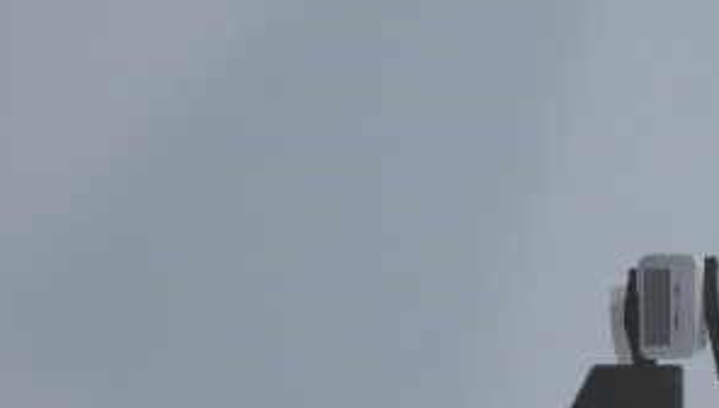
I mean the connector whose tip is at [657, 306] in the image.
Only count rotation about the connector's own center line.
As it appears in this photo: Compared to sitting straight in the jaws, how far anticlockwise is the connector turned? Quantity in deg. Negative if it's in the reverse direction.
-7.5
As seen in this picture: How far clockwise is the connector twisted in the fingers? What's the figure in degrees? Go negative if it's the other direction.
+7.5
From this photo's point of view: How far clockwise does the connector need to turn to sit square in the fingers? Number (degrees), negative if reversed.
-7.5
